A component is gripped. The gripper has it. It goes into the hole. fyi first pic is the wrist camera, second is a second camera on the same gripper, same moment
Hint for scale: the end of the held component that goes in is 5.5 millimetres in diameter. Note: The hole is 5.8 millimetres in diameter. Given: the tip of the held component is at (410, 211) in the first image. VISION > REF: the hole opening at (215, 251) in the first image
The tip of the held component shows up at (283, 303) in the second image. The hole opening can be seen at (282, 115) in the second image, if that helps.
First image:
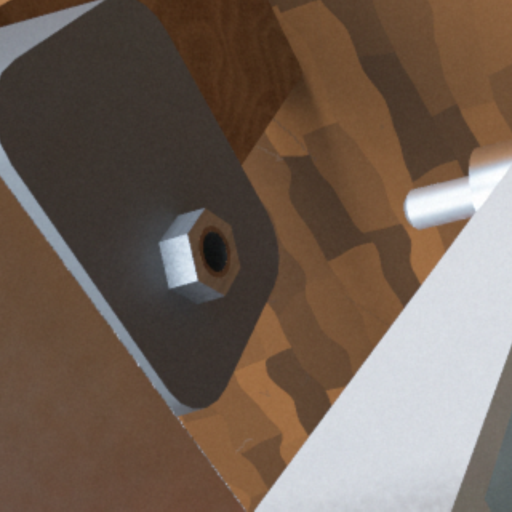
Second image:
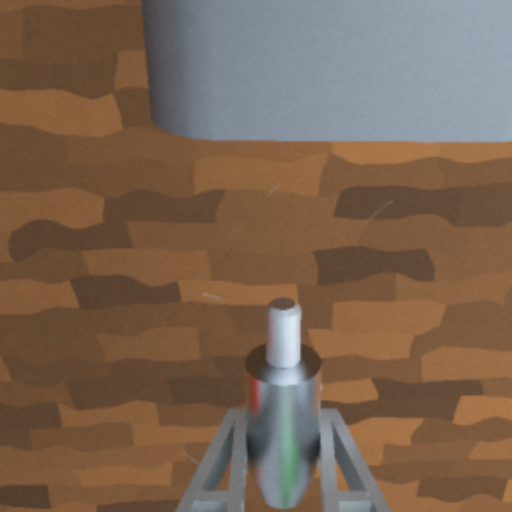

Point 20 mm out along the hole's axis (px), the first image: (353, 211)
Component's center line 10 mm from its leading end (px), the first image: (480, 194)
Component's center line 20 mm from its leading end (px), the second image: (283, 406)
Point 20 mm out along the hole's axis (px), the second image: (280, 235)
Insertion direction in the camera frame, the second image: [0.01, -0.84, -0.54]
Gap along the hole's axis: 29.3 mm
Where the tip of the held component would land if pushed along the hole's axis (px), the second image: (285, 130)
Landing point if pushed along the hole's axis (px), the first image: (199, 273)
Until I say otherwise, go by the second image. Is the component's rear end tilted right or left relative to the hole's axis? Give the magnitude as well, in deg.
1 deg right
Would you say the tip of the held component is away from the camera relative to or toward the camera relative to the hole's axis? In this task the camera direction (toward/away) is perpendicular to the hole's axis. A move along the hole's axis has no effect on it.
Toward
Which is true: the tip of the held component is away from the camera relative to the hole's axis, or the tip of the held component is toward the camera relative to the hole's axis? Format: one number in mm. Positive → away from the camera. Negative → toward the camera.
-5.2
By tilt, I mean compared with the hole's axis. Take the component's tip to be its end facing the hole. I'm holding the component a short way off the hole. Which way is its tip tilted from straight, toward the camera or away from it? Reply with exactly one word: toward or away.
away
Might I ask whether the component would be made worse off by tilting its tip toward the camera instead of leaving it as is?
No
